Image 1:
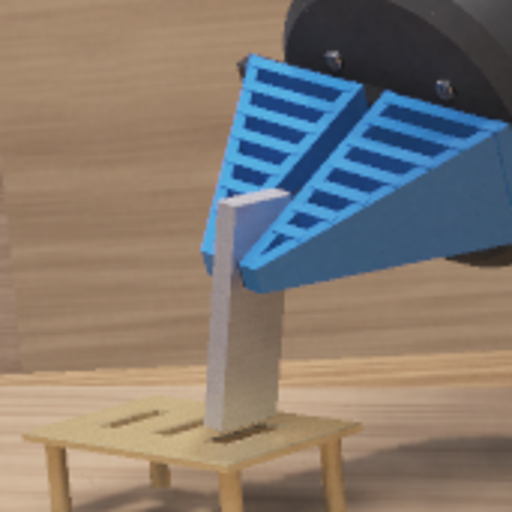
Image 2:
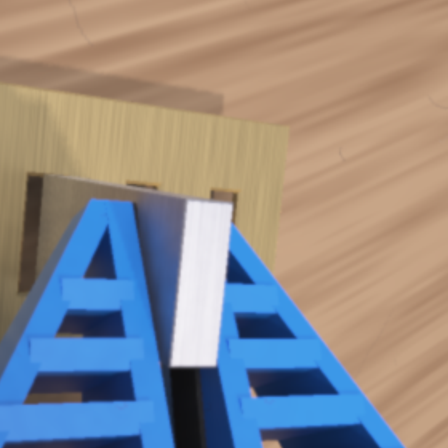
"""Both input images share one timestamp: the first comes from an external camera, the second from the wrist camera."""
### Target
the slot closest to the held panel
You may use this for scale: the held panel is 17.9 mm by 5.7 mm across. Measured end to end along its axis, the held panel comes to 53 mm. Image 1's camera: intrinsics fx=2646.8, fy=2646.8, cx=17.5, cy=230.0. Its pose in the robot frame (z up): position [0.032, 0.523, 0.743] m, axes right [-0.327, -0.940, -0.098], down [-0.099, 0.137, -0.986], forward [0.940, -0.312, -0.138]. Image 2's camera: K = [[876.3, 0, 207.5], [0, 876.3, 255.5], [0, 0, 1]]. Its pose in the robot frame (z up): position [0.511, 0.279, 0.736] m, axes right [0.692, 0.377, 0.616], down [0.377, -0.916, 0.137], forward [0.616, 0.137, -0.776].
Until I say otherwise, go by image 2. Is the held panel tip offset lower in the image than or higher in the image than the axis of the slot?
Higher

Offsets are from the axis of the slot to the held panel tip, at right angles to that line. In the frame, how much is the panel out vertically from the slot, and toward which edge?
1.1 mm, toward the top edge

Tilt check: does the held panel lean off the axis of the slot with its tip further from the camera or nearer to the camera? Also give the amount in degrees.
Further, 11°

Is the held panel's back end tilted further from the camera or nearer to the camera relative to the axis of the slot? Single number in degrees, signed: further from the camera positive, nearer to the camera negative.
-11

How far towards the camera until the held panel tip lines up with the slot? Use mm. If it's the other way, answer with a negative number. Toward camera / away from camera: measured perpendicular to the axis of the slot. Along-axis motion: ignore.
0.3

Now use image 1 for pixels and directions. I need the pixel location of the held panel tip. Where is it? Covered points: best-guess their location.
(240, 420)

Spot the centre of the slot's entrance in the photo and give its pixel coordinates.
(246, 433)

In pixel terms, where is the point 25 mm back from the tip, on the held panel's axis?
(247, 317)

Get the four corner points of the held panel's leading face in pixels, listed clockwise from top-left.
(203, 425), (259, 409), (276, 416), (221, 432)

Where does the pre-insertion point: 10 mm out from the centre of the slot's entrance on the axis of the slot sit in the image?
(242, 390)

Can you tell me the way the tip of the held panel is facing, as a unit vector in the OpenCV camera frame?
[-0.04, 0.96, 0.29]

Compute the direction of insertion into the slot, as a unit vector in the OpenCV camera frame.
[0.10, 0.99, 0.14]

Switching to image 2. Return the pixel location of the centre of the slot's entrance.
(43, 235)

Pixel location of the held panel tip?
(56, 231)

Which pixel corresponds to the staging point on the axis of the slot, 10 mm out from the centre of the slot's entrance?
(74, 243)

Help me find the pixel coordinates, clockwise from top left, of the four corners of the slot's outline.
(29, 175), (66, 178), (57, 292), (20, 293)

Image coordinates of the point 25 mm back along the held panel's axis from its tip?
(110, 251)

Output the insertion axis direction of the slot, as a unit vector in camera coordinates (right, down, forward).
[-0.62, -0.14, 0.78]

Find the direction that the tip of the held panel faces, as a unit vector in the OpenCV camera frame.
[-0.44, -0.13, 0.89]

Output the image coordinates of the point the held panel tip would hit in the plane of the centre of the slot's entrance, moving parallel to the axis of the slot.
(46, 229)

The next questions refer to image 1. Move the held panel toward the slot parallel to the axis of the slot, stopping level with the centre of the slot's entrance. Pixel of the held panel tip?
(241, 434)

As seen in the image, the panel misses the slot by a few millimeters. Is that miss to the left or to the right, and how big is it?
To the left, 1.1 mm

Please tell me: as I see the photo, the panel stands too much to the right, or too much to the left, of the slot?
Too much to the left

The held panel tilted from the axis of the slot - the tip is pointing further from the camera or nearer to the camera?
Further

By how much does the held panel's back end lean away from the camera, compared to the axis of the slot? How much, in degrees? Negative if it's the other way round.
-8
